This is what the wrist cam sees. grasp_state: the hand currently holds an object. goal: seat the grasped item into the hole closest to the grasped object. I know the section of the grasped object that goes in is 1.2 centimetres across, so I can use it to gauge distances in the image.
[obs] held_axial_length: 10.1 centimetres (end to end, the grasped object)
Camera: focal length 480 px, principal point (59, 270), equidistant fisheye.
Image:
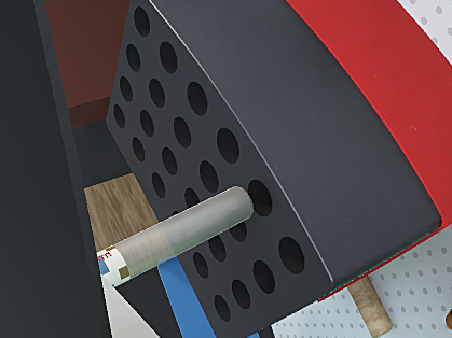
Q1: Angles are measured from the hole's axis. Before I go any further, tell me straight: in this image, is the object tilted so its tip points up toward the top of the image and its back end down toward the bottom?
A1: Yes
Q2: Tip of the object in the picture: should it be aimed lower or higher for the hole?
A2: lower
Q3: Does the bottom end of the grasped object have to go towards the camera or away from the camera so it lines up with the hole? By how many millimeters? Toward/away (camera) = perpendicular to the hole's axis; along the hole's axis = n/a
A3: 3.0 mm towards
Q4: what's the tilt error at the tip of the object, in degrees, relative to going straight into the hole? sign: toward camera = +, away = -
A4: +1.6°
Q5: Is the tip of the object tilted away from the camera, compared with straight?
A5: No
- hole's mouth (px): (259, 198)
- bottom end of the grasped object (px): (243, 201)
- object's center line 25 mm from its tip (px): (185, 230)
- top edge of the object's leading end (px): (236, 187)
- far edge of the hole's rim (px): (249, 202)
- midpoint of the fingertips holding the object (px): (63, 285)
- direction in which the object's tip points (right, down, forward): [0.89, -0.43, 0.13]
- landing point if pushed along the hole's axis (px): (254, 197)
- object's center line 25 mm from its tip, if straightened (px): (183, 223)
